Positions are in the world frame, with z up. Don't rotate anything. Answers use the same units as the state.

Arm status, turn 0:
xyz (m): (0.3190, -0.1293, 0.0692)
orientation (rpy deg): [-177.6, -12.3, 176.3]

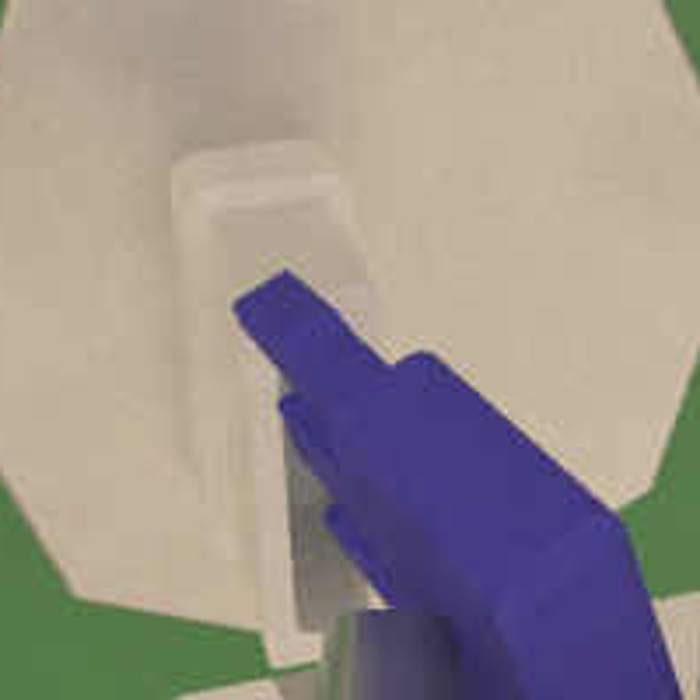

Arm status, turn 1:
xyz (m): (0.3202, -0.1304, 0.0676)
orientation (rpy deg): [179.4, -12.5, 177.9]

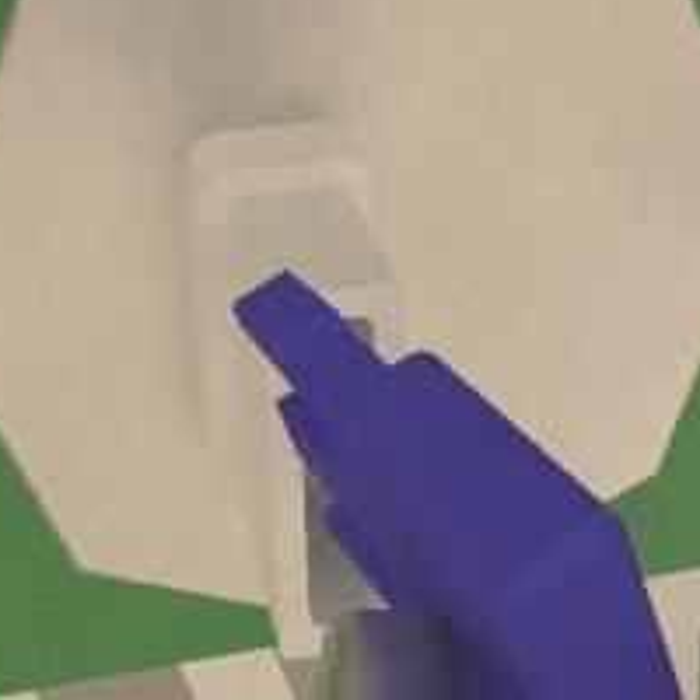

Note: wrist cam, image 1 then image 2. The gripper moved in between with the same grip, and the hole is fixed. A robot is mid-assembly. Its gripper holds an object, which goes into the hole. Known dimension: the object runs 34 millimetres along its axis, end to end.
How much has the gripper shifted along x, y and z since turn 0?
(0.0012, -0.0011, -0.0016)
